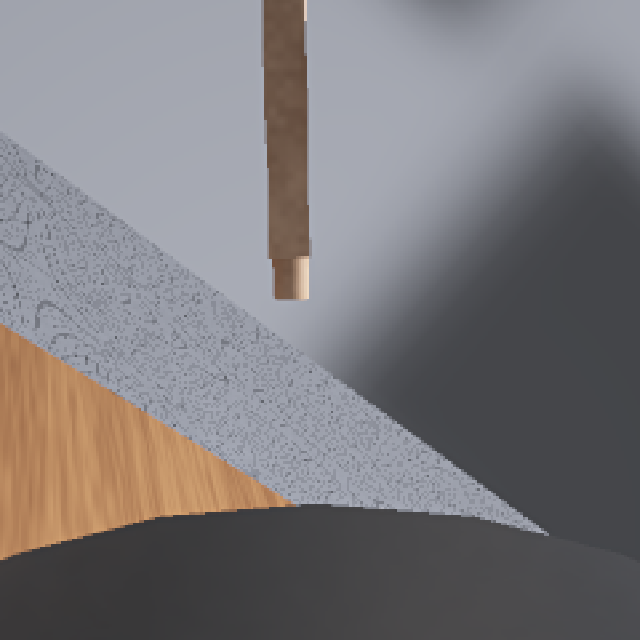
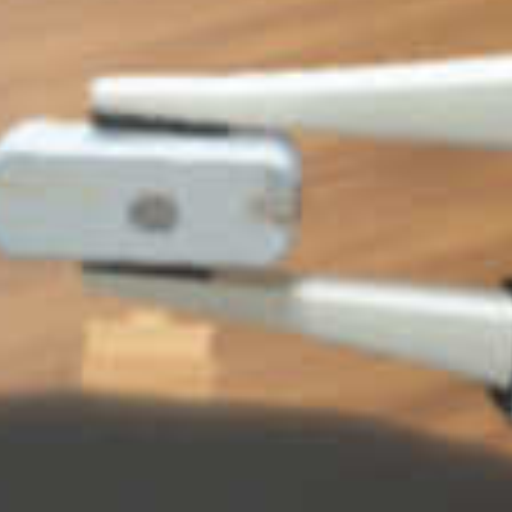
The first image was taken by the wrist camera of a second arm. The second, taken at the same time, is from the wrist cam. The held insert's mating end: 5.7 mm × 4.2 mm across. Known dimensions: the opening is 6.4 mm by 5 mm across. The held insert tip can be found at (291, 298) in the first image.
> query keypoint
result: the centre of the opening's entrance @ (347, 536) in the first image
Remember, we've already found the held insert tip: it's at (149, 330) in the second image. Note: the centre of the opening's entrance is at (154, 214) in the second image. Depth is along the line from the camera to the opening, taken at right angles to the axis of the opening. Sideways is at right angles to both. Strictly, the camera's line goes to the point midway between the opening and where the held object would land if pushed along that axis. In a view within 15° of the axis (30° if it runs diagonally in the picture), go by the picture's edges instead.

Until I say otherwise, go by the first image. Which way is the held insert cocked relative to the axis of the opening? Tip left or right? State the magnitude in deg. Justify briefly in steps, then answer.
Tip at (291, 298)
20 mm back along its center line: (287, 114)
If it were straight, that would be at (286, 117)
The difference has a component of 1.5 px right
At about 8.89 px/mm, that's 1.5 / 8.89 = 0.2 mm
Its back end leans asin(0.2 / 20) = 1° that way, so its tip points left
=> 1° left
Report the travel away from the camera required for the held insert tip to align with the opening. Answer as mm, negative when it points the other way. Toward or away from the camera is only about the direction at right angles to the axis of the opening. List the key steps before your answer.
The first image: tip at (291, 298), opening at (347, 536)
The second image: tip at (149, 330), opening at (154, 214)
Let g be the gap along the axis, d the offset away from the first image's camera, and s the offset to the right in the first image
s ≈ -6.0 mm
In the first image it looks 28.2 mm out along the axis: 0.98 g + 0.19 d = 28.2
In the second image it looks 5.5 mm across the axis (right is positive): -0.91 d - 0.42 s = 5.5
Solving: g = 29.4 mm, d = -3.3 mm
=> 3.3
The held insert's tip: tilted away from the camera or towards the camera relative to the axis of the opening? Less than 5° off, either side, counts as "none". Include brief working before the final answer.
Tip at (291, 298)
20 mm back along its center line: (287, 114)
If it were straight, that would be at (286, 117)
The difference has a component of 4.4 px towards the camera
At about 1.95 px/mm, that's 4.4 / 1.95 = 2.3 mm
Its back end leans asin(2.3 / 20) = 7° that way, so its tip points away from the camera
=> away
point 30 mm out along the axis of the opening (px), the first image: (342, 293)
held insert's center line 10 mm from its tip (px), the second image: (148, 358)
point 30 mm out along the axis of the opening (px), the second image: (121, 277)
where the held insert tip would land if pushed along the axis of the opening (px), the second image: (178, 262)
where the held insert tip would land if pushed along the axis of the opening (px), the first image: (299, 543)
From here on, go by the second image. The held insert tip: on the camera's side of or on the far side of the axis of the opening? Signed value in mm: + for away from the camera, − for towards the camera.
4.4
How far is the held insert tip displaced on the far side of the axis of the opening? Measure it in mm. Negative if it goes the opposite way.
4.4
